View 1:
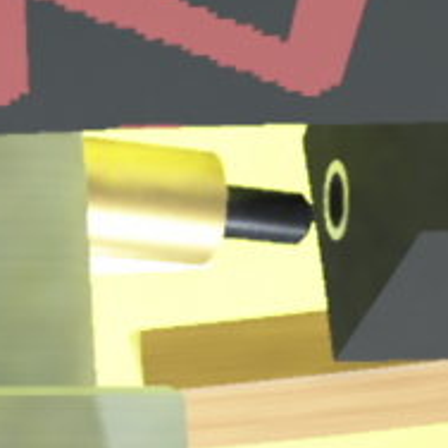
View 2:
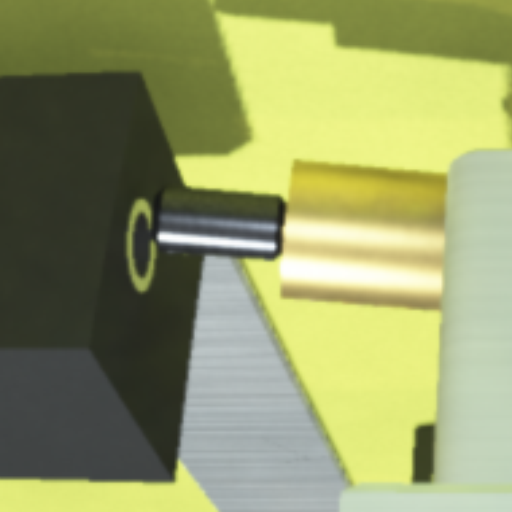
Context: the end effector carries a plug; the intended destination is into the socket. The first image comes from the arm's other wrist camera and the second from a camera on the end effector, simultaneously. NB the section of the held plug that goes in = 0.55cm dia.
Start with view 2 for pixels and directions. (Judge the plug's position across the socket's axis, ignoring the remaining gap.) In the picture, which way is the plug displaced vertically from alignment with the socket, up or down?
Up
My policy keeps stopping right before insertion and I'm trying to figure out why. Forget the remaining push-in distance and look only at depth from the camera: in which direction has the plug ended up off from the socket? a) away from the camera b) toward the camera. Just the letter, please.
b
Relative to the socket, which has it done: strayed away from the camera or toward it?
toward
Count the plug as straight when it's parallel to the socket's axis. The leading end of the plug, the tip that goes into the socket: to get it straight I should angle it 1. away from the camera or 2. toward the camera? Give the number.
1
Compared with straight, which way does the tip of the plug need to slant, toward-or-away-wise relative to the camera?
Away from the camera
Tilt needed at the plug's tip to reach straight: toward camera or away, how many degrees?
Away, 9°
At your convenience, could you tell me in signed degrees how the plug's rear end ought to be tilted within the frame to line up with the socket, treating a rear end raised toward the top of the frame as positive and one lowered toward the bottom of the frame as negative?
+5°
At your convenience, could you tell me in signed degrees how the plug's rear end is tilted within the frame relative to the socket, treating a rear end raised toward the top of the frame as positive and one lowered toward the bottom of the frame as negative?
-5°
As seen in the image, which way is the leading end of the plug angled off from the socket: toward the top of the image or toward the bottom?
top
